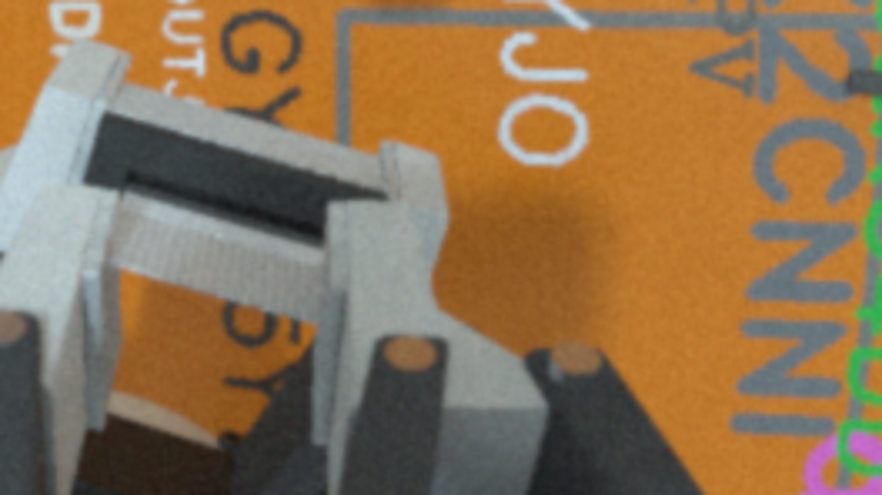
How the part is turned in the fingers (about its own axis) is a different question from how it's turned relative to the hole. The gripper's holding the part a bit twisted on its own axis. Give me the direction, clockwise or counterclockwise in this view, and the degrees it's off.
Clockwise, 14°
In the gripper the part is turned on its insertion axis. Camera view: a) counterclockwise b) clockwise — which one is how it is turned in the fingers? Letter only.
b
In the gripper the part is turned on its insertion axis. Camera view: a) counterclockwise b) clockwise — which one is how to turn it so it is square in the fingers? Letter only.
a
